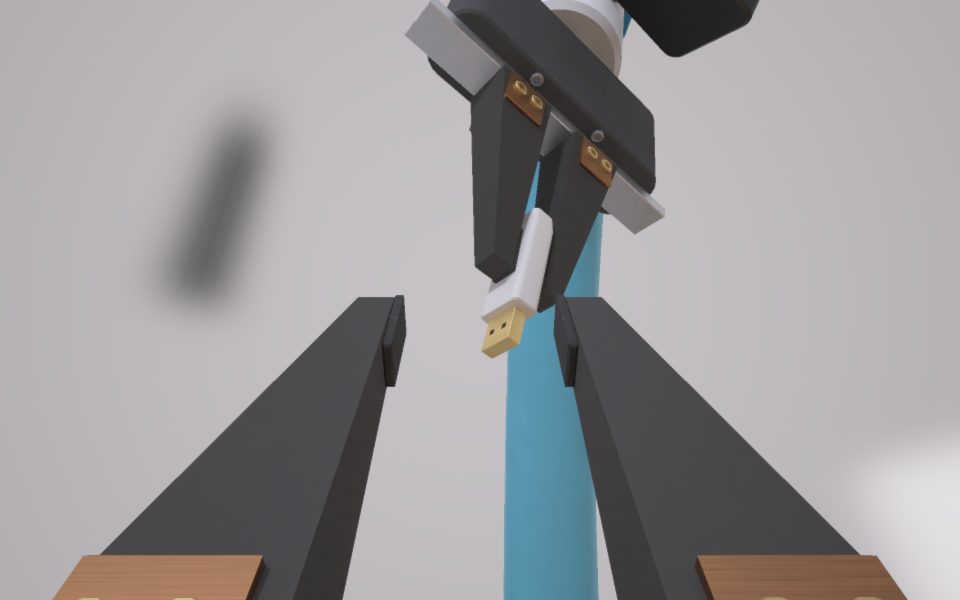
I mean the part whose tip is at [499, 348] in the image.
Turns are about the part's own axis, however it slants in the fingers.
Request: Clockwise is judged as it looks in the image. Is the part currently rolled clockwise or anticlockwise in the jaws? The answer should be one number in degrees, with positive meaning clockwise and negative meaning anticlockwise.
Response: 0
